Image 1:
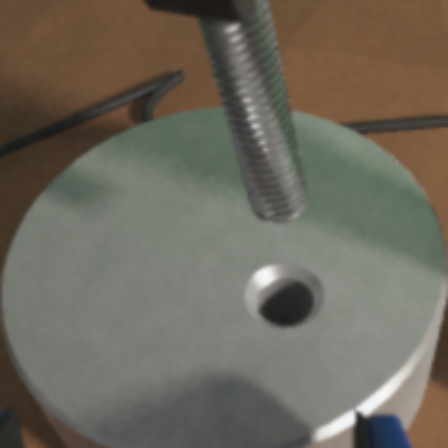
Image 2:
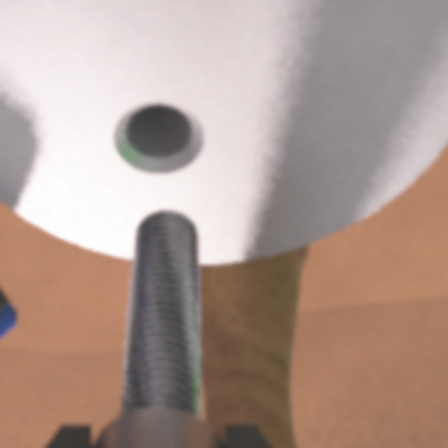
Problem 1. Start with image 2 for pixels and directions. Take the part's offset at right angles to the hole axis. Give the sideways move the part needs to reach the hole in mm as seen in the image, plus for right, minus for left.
-1.2 mm
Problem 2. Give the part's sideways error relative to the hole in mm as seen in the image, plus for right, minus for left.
+1.2 mm
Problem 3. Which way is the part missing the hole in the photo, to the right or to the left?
It's missing it to the right.
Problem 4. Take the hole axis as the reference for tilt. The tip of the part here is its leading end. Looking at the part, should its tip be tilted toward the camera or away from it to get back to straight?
toward
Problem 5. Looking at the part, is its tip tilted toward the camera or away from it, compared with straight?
away
